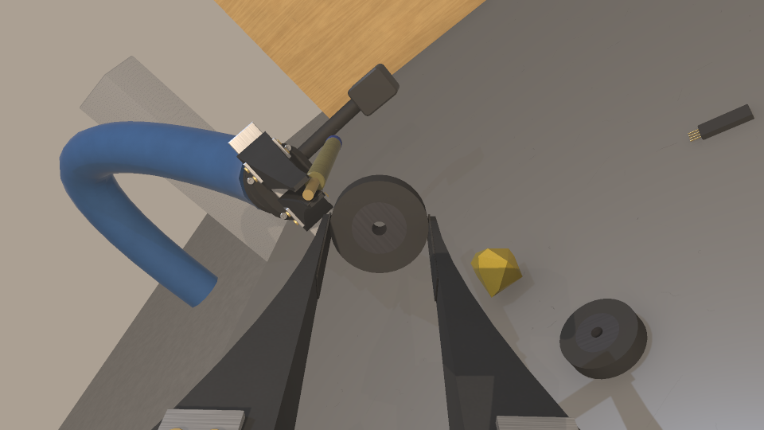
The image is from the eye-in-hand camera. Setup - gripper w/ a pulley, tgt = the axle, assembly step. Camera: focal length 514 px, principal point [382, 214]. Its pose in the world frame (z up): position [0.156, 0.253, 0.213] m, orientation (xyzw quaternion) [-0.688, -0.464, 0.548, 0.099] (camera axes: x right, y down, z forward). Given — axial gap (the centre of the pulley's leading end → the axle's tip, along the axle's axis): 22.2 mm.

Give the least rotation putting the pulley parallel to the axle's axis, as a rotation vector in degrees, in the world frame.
[0, 0, 0]
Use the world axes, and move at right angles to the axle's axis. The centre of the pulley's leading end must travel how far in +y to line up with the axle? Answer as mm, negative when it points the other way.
-22.7
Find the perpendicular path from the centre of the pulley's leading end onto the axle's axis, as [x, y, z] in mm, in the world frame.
[-0.2, -22.7, 25.1]
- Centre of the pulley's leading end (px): [379, 219]
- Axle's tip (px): [308, 195]
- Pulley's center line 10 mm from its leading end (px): [379, 228]
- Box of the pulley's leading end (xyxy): [332, 174, 426, 262]
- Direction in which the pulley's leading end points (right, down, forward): [0.01, -0.33, 0.94]
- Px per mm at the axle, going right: 2.2
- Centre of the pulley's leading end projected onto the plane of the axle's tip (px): [380, 203]
